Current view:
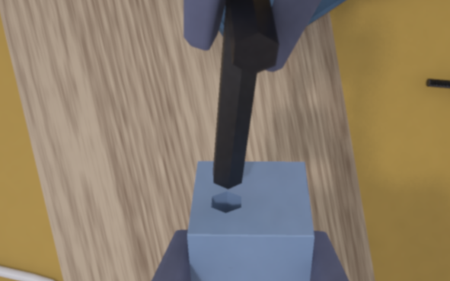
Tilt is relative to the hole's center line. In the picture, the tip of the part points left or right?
left

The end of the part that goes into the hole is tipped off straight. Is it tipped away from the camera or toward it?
away

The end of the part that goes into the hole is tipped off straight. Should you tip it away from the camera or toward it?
toward

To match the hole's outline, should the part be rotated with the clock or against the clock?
with

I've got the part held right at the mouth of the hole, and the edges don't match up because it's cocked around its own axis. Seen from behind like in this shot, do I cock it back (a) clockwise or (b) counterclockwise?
a

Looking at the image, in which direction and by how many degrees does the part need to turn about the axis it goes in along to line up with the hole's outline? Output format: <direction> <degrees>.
clockwise 6.0

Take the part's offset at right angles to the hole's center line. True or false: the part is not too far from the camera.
False

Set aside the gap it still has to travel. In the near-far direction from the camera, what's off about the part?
It's too far from the camera.

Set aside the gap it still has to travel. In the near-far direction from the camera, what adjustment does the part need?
Move it nearer the camera.
